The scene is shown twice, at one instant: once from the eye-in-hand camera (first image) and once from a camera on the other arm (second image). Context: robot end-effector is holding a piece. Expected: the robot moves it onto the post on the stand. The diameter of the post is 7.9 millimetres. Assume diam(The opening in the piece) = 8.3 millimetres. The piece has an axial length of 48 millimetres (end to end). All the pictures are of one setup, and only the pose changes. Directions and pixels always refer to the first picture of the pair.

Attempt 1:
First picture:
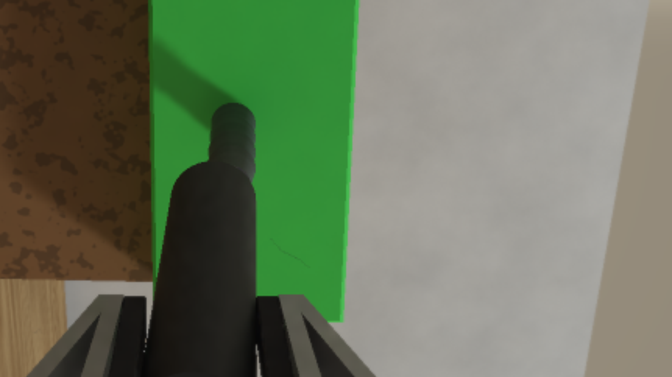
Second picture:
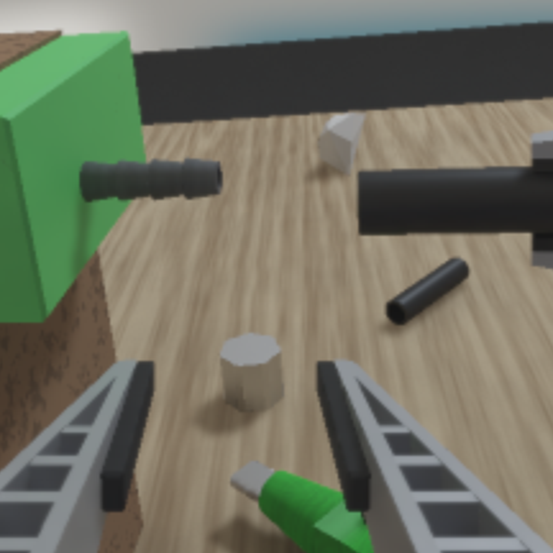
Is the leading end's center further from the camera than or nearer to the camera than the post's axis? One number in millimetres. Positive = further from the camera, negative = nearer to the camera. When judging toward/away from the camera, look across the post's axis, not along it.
-9.3
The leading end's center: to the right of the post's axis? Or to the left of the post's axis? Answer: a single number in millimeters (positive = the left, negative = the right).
2.3
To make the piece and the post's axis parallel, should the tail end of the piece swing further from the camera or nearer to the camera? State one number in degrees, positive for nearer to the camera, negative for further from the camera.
0

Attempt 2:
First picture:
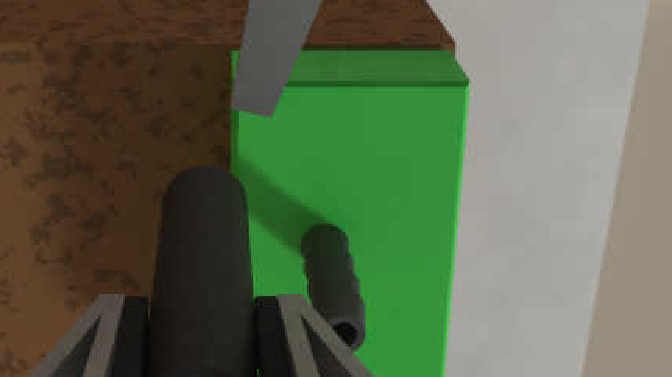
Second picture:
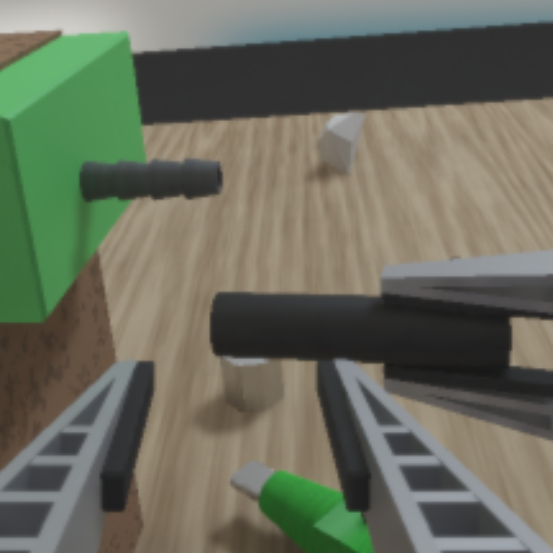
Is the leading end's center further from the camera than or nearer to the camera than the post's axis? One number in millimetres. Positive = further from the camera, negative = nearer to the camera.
-23.0
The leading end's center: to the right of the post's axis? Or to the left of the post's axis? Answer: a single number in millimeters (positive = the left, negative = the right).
16.3
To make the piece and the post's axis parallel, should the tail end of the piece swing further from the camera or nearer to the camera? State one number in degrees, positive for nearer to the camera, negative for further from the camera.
-2

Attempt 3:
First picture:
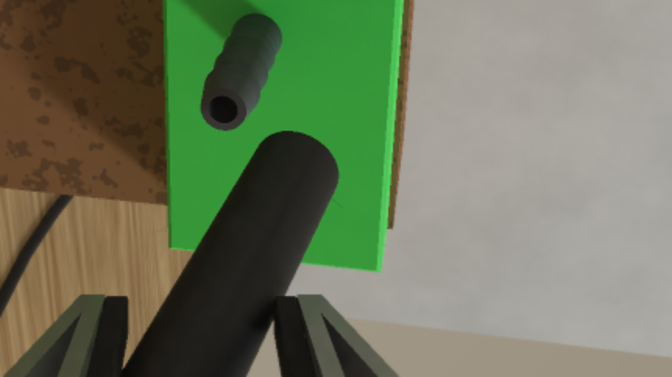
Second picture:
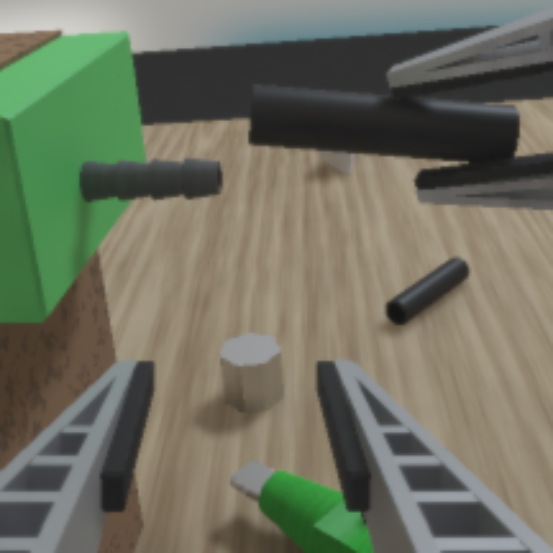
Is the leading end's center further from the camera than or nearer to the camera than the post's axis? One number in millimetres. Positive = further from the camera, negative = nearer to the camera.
0.8
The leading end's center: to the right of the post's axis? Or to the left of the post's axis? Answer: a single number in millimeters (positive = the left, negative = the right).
-11.5
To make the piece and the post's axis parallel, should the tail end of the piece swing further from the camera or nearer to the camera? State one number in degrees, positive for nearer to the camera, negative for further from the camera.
9

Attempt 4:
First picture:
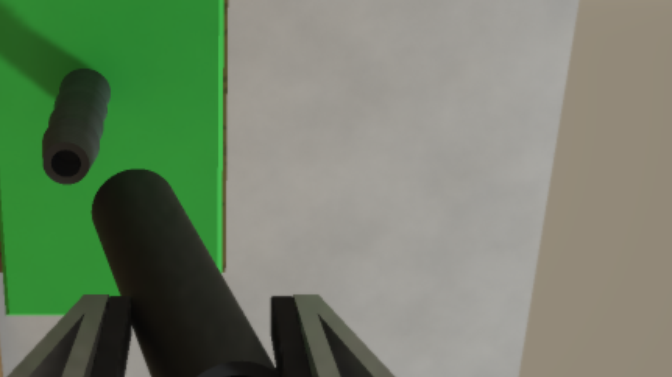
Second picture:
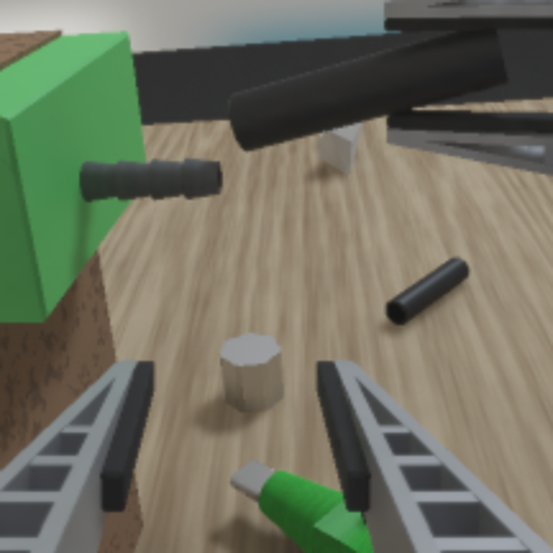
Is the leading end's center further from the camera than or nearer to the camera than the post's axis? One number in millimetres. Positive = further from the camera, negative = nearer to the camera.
2.7
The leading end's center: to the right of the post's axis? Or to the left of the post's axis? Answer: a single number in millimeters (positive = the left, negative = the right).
-9.8
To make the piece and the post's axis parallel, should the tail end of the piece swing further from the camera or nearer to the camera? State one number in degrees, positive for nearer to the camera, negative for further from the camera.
-6

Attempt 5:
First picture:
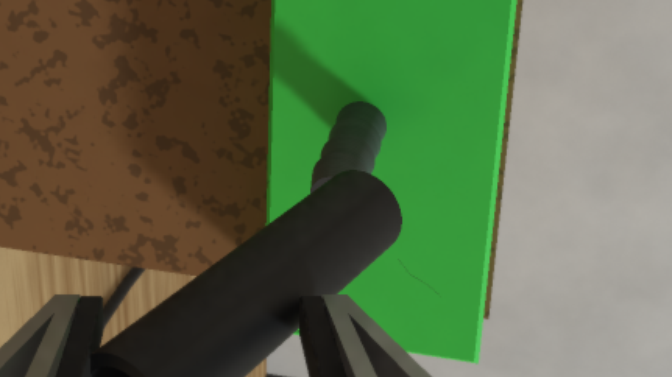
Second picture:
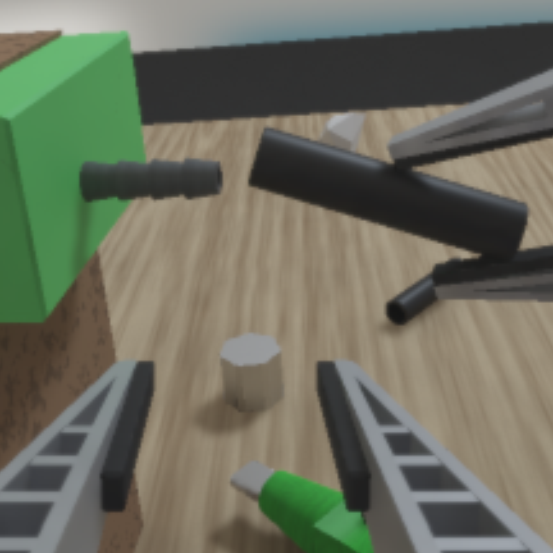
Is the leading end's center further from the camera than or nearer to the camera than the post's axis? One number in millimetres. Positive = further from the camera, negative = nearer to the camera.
-3.9
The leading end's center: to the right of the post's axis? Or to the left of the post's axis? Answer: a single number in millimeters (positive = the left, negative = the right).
-4.2
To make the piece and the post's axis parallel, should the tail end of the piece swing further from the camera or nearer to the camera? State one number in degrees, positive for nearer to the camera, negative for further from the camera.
6

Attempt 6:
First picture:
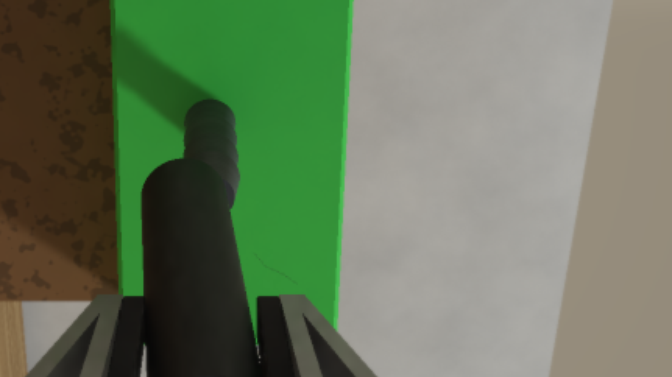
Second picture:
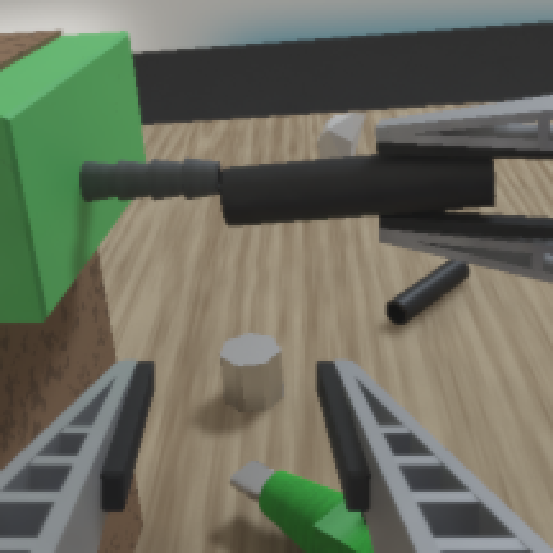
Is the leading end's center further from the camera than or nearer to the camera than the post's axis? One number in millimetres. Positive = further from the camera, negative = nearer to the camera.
-0.7
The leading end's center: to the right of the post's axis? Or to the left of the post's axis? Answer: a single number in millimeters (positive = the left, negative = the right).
3.6
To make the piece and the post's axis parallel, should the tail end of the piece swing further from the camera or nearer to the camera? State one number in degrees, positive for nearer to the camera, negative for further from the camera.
0
